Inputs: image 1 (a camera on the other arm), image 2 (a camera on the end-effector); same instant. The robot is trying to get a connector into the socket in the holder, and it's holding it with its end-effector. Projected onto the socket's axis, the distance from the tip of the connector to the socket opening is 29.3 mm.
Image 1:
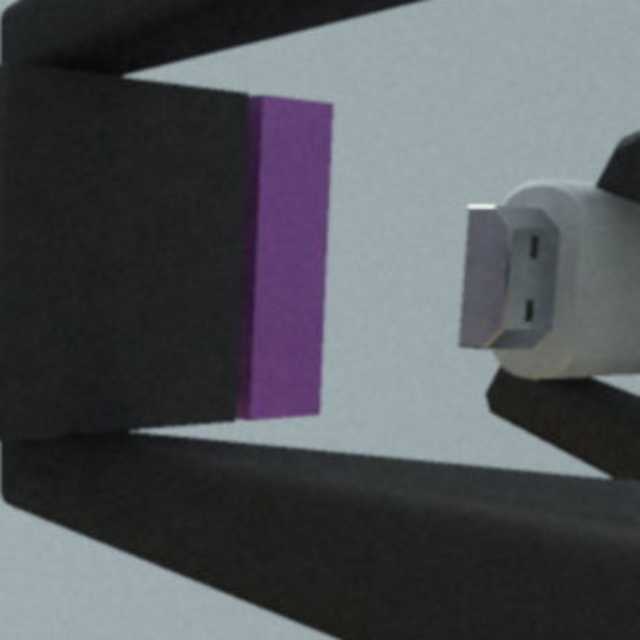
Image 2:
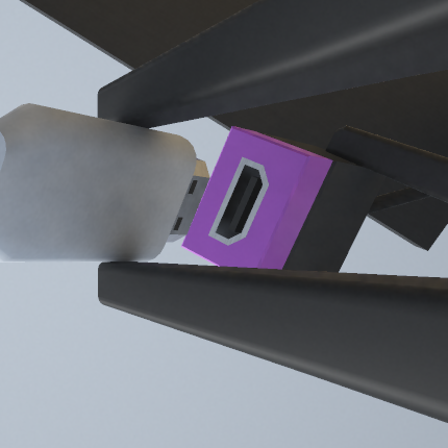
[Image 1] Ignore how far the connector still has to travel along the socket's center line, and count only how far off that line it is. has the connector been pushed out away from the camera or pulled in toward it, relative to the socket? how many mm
pulled in toward the camera, 6.0 mm
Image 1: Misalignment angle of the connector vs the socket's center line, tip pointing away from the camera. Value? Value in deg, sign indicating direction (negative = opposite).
2
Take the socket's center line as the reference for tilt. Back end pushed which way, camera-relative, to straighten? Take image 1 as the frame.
Away from the camera.
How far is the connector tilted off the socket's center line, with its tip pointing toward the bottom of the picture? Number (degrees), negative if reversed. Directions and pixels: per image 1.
-1
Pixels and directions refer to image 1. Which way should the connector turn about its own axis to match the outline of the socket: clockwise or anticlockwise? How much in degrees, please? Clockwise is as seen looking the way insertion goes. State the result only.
1 degree clockwise
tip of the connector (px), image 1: (484, 277)
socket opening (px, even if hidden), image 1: (243, 258)
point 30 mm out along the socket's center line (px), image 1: (428, 262)
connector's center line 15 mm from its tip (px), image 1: (565, 279)
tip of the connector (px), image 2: (187, 201)
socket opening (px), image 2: (240, 204)
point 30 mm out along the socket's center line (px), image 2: (152, 194)
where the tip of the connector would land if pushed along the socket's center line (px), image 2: (271, 210)
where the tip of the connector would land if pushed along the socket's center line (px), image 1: (304, 275)
